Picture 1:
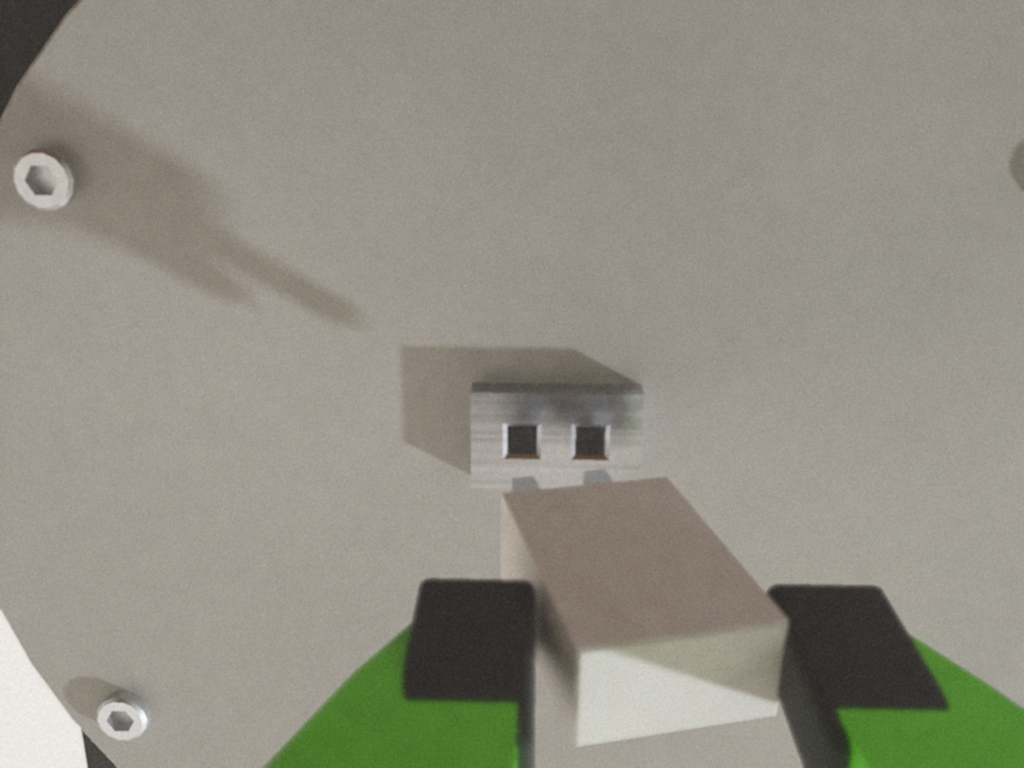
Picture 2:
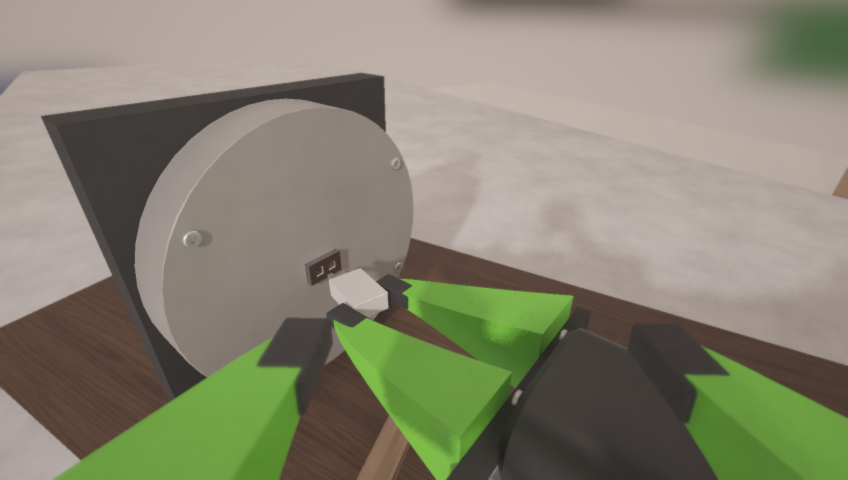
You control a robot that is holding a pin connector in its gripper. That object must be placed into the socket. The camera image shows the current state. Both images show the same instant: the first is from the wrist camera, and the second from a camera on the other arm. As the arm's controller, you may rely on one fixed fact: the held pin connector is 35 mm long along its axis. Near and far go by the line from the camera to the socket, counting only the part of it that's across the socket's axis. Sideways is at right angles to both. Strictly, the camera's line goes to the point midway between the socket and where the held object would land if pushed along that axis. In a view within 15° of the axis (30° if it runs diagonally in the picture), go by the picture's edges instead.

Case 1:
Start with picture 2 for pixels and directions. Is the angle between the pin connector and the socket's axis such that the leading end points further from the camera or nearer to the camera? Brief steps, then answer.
If it were straight, the pin connector would be seen about 49° from end-on
It's seen about 38° from end-on
Its tail end leans 49 - 38 = 11° nearer to the camera, so its leading end points further from the camera
Final answer: Further

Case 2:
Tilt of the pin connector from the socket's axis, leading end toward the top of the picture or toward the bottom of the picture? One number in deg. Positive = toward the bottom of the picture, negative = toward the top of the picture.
-9

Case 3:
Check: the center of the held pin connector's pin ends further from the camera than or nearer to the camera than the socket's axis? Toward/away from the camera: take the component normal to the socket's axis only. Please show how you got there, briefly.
Picture 2: leading end at (337, 273), socket at (326, 268)
Picture 1: leading end at (558, 483), socket at (556, 442)
Let g be the gap along the axis, d the offset away from picture 2's camera, and s the offset downward in picture 2
s ≈ -0.7 mm
In picture 2 it looks 6.1 mm out along the axis: 0.73 g + 0.68 d = 6.1
In picture 1 it looks 4.5 mm out along the axis: 0.38 g - 0.73 d - 0.56 s = 4.5
Solving: g = 9.2 mm, d = -0.9 mm
Final answer: Nearer
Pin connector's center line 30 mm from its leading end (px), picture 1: (657, 646)
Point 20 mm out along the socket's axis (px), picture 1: (560, 519)
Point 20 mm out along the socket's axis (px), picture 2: (352, 282)
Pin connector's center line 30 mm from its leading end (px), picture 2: (366, 301)
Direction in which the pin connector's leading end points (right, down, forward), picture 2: [-0.59, -0.38, 0.71]
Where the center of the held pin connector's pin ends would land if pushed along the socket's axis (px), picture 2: (325, 266)
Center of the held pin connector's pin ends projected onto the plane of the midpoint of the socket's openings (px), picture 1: (556, 450)

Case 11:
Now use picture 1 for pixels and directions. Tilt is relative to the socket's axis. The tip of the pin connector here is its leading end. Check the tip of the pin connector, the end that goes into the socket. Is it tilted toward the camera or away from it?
Toward the camera

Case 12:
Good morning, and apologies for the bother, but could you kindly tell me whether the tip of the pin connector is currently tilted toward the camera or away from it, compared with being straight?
Toward

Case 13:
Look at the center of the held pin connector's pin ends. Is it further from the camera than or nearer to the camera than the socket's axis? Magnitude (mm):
Further, 1.1 mm

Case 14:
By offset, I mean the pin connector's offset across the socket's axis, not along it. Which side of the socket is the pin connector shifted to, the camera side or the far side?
The far side, 1.1 mm.
